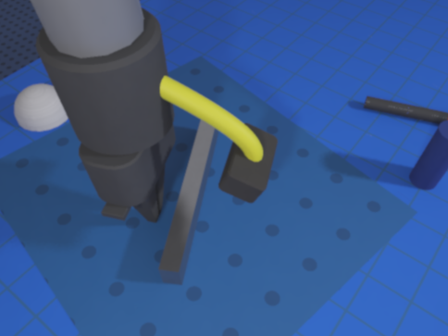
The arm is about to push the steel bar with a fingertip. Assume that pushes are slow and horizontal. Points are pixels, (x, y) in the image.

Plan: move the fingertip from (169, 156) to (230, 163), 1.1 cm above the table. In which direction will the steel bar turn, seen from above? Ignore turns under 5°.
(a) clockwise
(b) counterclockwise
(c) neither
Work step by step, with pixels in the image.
In the image, it goes mostly right.
The center of mass is at (193, 190).
The push's line passes above the center of mass.
Pushing right, above the center of mass, turns it clockwise.
Answer: a
